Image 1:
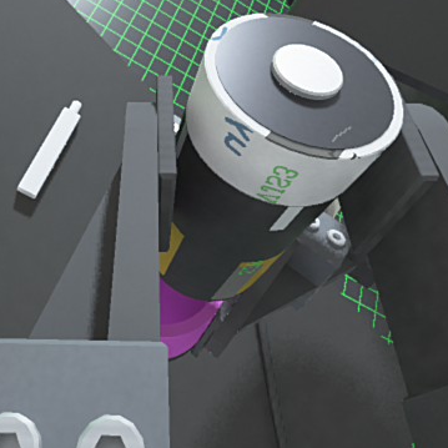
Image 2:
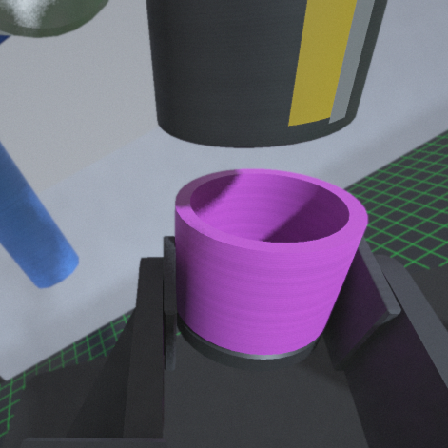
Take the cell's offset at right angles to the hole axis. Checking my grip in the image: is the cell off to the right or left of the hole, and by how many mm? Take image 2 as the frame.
Left, 4.5 mm
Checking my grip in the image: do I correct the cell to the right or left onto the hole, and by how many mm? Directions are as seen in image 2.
Right, 4.5 mm
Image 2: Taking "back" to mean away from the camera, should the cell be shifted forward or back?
back
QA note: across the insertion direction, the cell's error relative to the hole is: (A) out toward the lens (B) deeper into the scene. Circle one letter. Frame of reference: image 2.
A
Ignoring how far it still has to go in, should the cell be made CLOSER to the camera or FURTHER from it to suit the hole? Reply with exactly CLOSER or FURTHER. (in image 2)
FURTHER
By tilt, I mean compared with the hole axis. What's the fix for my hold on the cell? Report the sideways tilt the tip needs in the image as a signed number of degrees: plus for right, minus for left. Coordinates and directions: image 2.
-3°
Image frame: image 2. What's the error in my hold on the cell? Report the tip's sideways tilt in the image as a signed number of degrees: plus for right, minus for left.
3°
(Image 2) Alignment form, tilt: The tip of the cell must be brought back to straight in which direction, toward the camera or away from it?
The tip must be brought back 4° toward the camera.
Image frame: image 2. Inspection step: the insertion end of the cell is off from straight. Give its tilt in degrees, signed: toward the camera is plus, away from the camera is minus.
-4°
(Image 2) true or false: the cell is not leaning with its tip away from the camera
false
